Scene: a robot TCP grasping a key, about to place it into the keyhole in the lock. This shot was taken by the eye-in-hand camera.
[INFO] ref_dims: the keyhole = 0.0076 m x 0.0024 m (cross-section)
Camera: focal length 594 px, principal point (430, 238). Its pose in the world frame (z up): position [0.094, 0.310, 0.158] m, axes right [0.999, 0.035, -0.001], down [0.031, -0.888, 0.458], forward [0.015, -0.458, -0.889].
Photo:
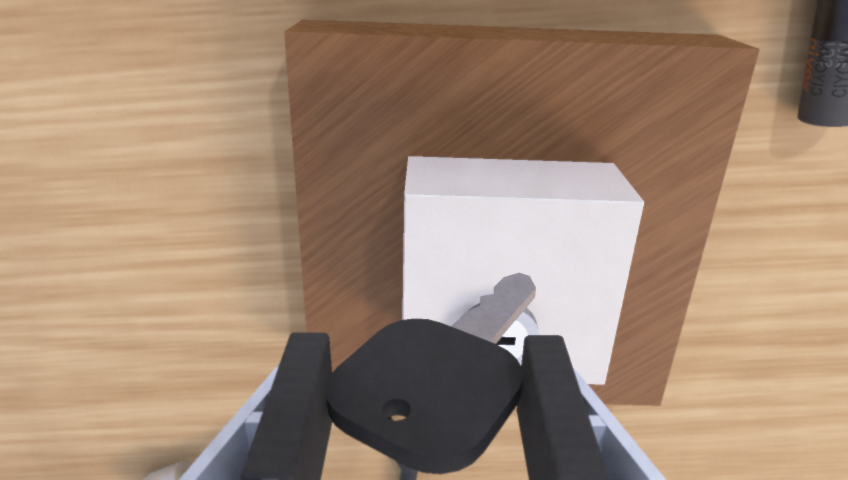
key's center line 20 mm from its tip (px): (472, 334)
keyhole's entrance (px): (499, 340)
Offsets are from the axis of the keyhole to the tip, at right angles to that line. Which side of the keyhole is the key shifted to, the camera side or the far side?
The camera side, 24 mm.
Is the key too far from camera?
No
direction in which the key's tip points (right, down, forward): [0.54, -0.41, 0.74]
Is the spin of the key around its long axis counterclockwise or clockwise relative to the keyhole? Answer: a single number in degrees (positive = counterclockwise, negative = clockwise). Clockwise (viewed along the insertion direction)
+1
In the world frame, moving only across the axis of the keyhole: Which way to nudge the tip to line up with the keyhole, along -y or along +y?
-y
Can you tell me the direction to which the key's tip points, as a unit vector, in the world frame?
[0.54, 0.05, -0.84]
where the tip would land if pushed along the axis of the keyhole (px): (514, 244)
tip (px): (524, 279)
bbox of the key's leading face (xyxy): [518, 272, 529, 285]
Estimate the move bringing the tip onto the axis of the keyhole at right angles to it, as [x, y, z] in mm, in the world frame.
[-1.1, -24.9, 0.0]
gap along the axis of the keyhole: 14 mm
